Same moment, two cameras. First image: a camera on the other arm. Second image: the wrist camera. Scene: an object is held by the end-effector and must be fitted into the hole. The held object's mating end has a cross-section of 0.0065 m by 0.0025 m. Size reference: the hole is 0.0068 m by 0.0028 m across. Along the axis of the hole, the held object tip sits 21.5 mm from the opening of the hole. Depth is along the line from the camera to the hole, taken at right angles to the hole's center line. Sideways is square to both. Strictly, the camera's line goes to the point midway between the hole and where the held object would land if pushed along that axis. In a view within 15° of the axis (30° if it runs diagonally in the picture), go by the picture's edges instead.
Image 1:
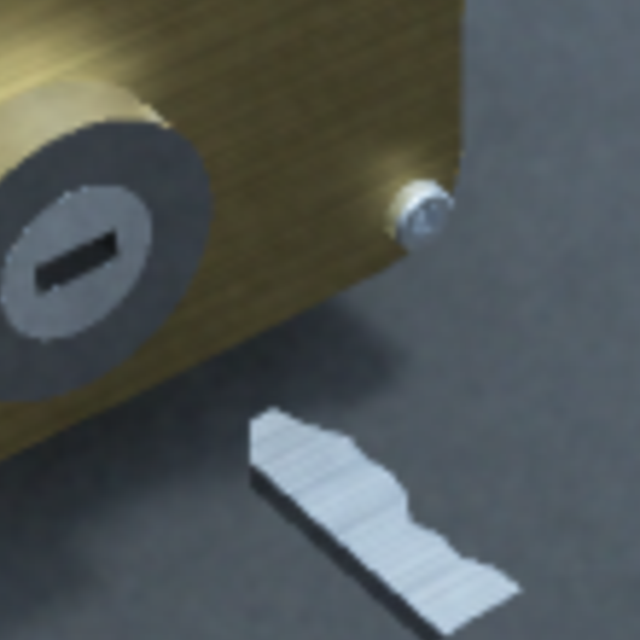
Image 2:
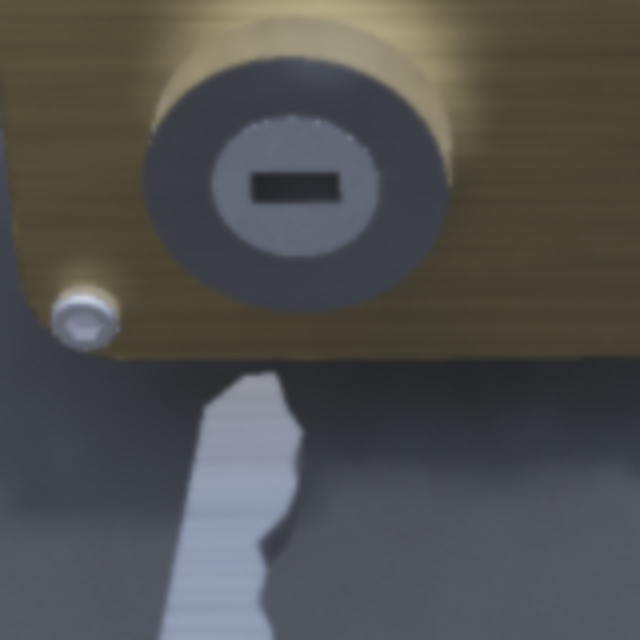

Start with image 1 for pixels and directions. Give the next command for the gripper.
It's lined up and straight, so guide it straight in.
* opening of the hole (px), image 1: (76, 262)
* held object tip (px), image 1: (262, 428)
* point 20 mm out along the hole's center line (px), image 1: (248, 416)
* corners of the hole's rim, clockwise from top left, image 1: (34, 266), (116, 228), (118, 258), (36, 297)
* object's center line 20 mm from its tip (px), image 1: (448, 594)
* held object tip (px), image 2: (262, 390)
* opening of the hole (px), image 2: (295, 187)
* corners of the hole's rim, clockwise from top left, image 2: (249, 172), (340, 171), (341, 202), (251, 203)
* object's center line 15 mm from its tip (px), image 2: (233, 569)
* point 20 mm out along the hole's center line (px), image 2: (264, 373)
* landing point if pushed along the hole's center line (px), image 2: (295, 188)
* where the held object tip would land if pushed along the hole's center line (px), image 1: (76, 263)
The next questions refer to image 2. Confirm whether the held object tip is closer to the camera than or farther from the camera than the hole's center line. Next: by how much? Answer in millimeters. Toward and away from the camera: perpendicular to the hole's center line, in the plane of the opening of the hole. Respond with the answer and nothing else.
farther, 0.1 mm
